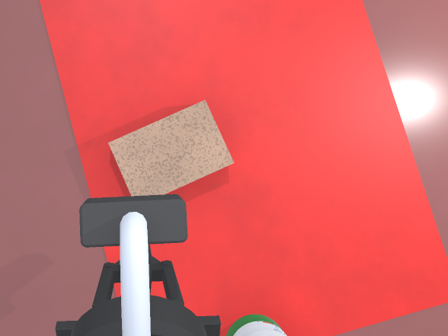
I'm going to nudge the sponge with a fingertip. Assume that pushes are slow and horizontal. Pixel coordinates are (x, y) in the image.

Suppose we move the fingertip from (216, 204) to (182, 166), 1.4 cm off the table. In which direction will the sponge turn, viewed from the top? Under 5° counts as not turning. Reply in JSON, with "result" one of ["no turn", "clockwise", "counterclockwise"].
{"result": "no turn"}
